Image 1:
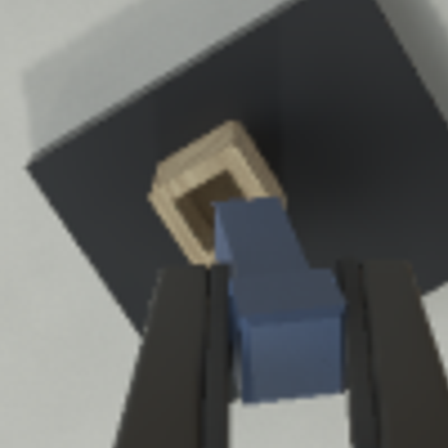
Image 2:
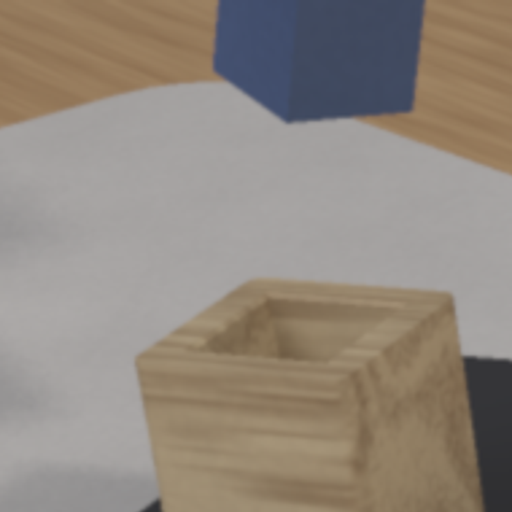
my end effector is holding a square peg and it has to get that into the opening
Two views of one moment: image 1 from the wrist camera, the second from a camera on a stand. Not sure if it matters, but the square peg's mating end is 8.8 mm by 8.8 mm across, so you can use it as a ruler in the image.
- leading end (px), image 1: (246, 227)
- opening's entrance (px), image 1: (217, 211)
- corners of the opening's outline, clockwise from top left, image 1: (172, 200), (227, 168), (262, 221), (207, 253)
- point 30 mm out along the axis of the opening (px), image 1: (209, 281)
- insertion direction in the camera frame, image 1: [0.00, -0.30, 0.95]
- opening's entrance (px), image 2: (296, 326)
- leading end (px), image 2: (312, 91)
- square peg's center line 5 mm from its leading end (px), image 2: (320, 12)
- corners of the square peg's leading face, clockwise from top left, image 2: (212, 70), (337, 60), (413, 112), (286, 123)
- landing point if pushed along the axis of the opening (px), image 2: (345, 299)
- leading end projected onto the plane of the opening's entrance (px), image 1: (248, 199)
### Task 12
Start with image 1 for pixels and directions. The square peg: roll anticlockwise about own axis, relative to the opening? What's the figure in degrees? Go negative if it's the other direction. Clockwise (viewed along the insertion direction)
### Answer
-29
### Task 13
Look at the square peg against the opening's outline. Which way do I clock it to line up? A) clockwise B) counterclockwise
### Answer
B
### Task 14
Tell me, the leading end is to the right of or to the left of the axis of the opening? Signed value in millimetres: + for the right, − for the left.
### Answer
4.3
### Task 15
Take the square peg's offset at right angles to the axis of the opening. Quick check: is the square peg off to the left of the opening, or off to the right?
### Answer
It's off to the right.
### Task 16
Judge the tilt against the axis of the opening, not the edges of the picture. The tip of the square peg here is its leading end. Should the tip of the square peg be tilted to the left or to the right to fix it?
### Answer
The tip should be tilted to the right.
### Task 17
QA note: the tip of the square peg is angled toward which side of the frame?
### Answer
Left
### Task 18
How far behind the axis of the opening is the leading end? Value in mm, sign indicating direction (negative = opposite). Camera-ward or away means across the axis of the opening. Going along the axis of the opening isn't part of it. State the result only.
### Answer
-2.2
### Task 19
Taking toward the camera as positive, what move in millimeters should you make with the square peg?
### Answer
-2.2 mm
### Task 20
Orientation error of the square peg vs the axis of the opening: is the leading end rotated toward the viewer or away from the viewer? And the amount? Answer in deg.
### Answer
toward, 9°
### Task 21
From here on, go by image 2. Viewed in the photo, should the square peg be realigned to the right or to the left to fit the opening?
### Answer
Left
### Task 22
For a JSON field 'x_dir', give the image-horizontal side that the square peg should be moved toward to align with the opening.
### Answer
left
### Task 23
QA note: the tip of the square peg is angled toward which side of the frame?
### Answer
Left
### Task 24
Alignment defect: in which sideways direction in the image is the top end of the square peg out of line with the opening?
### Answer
Right
